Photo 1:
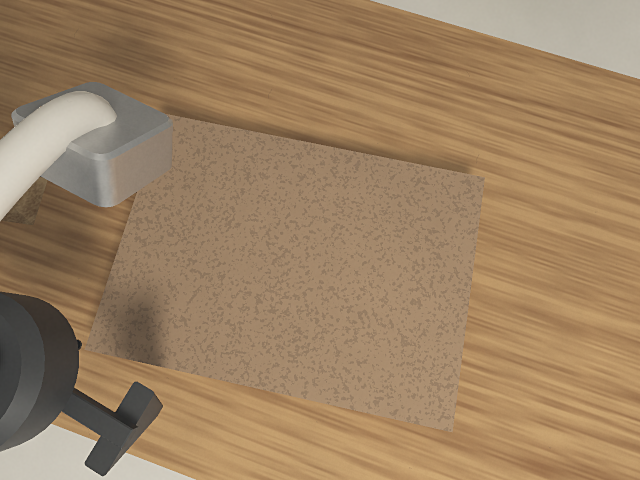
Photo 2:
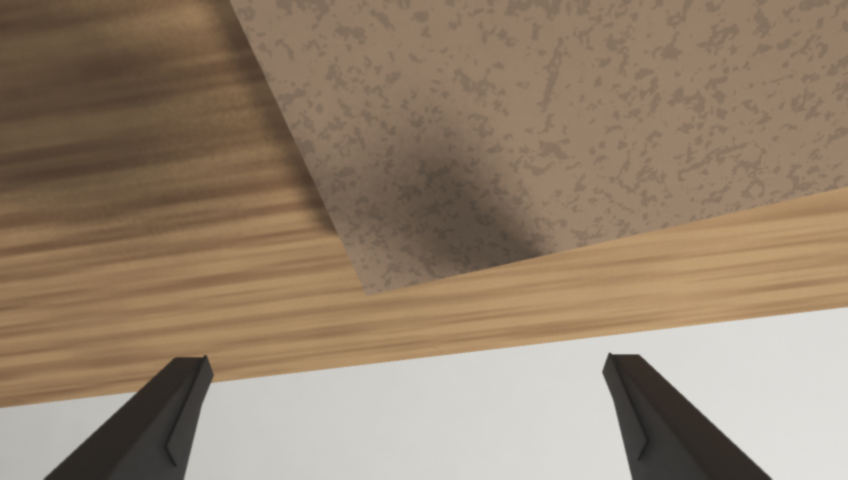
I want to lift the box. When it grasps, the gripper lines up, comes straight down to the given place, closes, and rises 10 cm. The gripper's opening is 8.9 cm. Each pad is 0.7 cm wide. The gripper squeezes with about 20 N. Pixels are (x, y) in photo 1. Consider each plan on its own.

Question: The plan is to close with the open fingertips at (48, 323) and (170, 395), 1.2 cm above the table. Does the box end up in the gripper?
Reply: No

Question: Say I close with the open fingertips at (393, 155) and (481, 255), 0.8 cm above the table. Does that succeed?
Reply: No.
